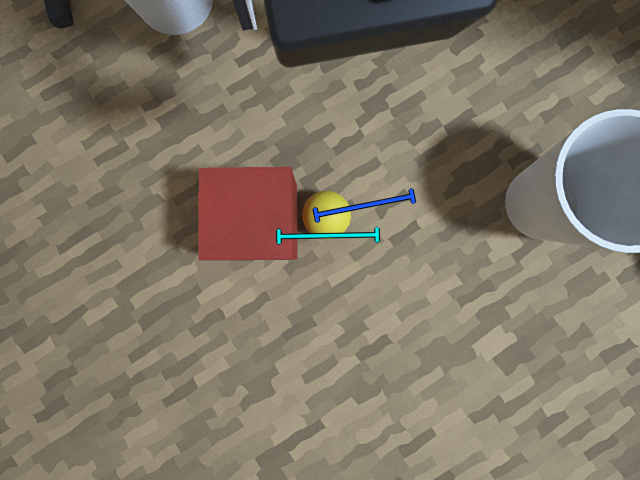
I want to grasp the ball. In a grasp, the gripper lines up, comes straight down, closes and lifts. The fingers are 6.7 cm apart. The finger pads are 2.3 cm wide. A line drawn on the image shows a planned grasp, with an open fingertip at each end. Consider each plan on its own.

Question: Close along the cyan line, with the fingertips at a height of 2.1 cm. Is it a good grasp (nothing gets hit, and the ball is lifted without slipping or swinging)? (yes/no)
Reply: no

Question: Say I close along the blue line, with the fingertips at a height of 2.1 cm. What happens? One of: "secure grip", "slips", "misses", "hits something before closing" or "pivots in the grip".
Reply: hits something before closing
